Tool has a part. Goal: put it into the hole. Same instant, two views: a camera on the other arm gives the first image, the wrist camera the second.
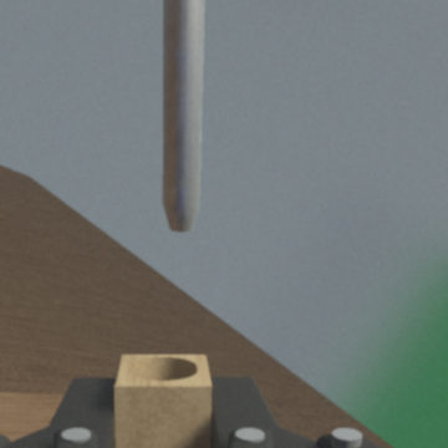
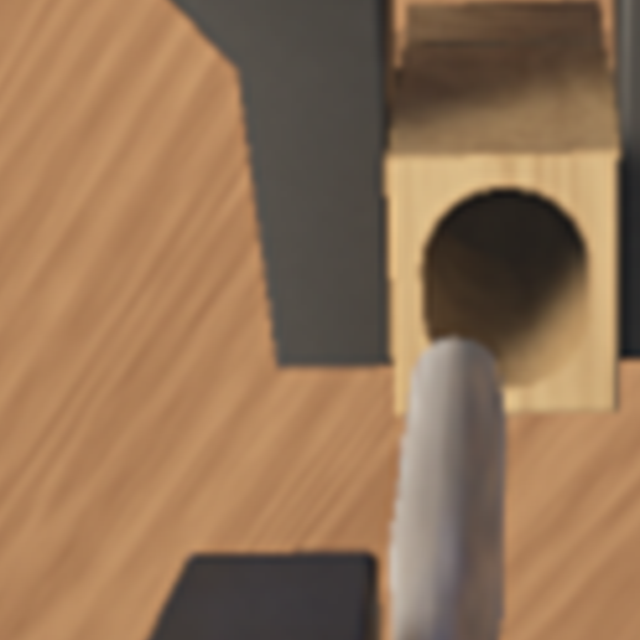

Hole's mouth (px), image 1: [162, 368]
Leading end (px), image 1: [180, 229]
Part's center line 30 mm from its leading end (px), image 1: [183, 32]
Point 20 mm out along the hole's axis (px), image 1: [163, 258]
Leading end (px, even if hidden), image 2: [460, 389]
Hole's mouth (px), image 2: [505, 288]
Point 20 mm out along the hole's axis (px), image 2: [505, 374]
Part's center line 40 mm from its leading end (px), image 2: [448, 577]
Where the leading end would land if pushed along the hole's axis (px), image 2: [464, 280]
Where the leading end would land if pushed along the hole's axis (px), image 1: [179, 369]
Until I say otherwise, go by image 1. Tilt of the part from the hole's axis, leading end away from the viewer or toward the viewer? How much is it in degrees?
Away, 4°
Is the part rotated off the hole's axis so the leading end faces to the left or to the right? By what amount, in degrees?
0°
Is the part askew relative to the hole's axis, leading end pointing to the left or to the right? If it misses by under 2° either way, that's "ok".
ok
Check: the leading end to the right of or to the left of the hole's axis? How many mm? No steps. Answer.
Right, 3.1 mm
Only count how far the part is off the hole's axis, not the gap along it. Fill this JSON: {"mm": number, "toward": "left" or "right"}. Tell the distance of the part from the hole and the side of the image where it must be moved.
{"mm": 3.1, "toward": "left"}
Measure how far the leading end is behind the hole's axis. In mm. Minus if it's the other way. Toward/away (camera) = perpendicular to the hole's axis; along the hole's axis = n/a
-0.7
